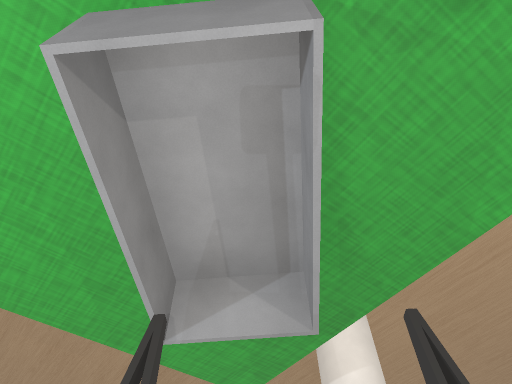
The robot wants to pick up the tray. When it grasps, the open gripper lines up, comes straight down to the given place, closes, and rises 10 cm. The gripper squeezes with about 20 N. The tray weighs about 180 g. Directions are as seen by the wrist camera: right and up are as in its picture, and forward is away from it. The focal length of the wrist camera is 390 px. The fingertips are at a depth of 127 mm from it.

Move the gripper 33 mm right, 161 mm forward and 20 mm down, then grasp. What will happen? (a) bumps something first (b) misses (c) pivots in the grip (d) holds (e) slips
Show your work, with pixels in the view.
Open fingertips: (260, 274) and (366, 272)
Their height above the table: 20 mm
Way in: clear.
The fingers overlap it by 37 mm from their tips.
Width at the pads: 4 mm
Once gripped, the pads press on it head-on.
Weight: about 180 g
Center of mass: (221, 190), 98 mm horizontally from the middle of where it's gripped
The pads can hold that.
Answer: d
